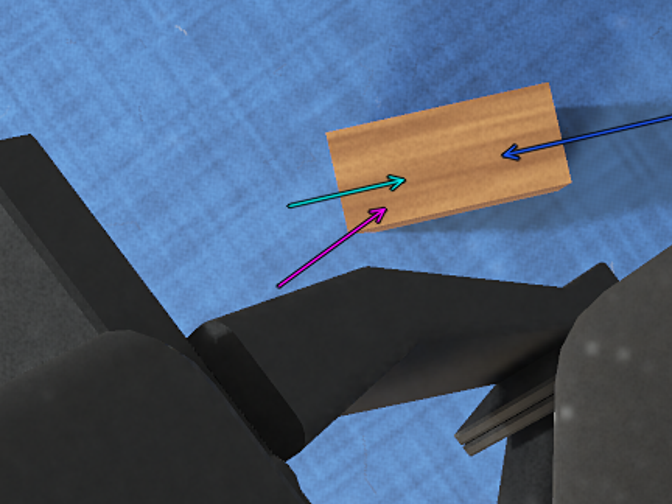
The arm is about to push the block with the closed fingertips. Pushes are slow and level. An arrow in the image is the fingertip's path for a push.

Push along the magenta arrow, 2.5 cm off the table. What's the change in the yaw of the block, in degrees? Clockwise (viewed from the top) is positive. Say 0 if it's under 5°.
0
